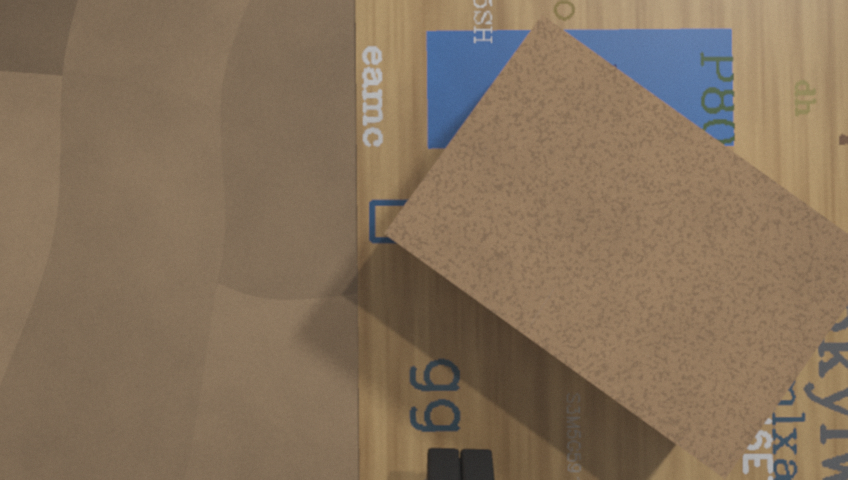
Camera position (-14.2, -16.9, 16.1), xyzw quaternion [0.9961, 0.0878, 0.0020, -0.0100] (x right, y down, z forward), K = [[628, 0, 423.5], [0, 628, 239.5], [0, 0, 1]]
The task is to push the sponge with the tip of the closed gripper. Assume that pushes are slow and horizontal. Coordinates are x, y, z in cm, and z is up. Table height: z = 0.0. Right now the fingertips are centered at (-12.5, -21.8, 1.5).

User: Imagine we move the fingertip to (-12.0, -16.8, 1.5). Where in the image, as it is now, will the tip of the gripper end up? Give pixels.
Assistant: (514, 263)

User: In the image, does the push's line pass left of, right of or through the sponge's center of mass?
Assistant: Left of it

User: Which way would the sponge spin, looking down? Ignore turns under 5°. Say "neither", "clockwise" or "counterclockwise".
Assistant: clockwise

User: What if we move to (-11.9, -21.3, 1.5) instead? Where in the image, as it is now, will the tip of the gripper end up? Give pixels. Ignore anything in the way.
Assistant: (485, 455)
